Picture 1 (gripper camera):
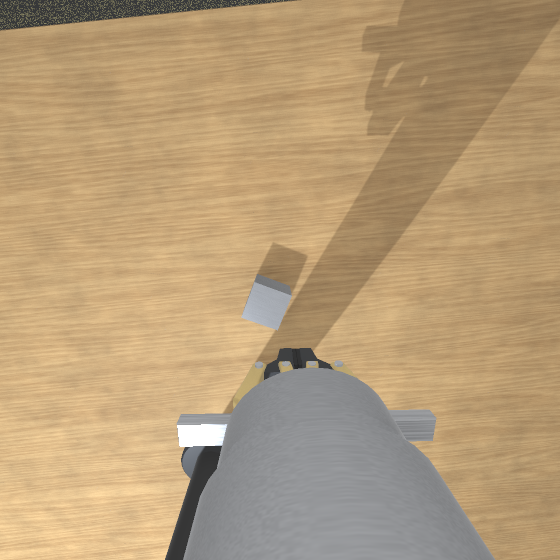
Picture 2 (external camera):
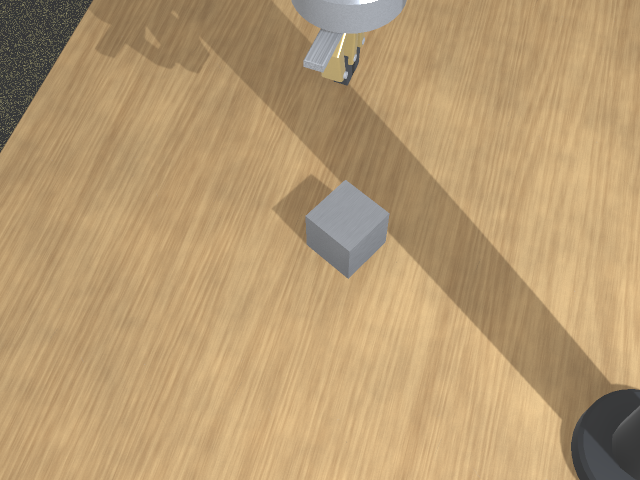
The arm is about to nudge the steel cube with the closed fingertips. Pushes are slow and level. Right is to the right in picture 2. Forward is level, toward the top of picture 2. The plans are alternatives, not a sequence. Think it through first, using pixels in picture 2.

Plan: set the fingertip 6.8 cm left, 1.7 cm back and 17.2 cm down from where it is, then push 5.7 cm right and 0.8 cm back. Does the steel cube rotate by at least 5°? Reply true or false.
Center of mass: (346, 229)
Path: (260, 229) to (328, 238)
Looking along the push, its line passes 0.2 cm right of the center of mass.
The fingertip meets that side 35° from head-on, so it slides along it, and the force ends up right of the center of mass.
That turns it counterclockwise.
Answer: true

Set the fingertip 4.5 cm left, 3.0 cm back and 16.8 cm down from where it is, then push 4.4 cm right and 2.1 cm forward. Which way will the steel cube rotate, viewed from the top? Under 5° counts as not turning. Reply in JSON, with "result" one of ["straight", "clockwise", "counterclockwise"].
Center of mass: (346, 229)
Path: (287, 240) to (341, 218)
Looking along the push, its line passes 1.7 cm left of the center of mass.
Pushing on the left turns it clockwise.
Answer: {"result": "clockwise"}

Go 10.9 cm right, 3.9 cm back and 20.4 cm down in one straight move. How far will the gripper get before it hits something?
Path of the gripper's tip: (346, 72) to (470, 269)
Height above the table: 18.0 cm to -2.3 cm
After 20.7 cm, a finger hits the table at (454, 248).
Answer: About 20.7 cm
